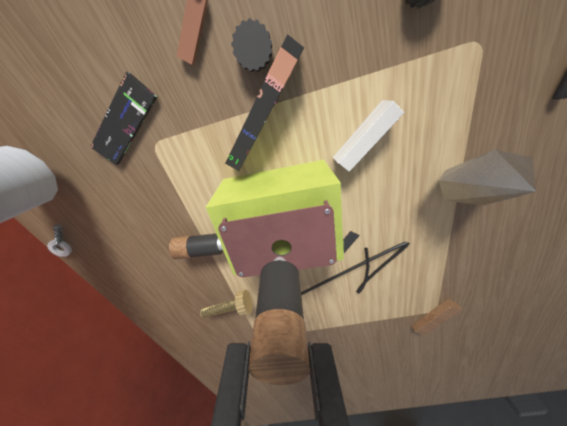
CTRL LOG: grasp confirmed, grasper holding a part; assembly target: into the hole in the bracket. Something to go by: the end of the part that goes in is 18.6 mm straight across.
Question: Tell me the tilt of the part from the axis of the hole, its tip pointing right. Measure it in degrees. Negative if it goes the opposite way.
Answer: 1.1

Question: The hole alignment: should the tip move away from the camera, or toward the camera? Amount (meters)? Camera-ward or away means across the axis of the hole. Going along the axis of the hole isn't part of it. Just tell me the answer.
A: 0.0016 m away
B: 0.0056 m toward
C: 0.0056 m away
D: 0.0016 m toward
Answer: C

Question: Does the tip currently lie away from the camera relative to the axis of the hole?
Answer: no

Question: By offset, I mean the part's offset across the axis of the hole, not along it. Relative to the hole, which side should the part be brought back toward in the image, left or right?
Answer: Right

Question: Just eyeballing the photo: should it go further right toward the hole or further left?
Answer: It should go further right.

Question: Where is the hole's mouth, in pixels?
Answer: (281, 247)

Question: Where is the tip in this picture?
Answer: (279, 260)

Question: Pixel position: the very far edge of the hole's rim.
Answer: (281, 255)

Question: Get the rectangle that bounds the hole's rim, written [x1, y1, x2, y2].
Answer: [271, 239, 291, 255]

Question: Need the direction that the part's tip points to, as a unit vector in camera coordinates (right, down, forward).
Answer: [0.03, -0.50, 0.86]

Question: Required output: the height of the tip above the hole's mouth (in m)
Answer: 0.0234 m

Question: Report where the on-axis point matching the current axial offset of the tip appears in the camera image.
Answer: (282, 265)

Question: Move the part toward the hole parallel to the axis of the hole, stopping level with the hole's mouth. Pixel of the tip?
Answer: (279, 243)
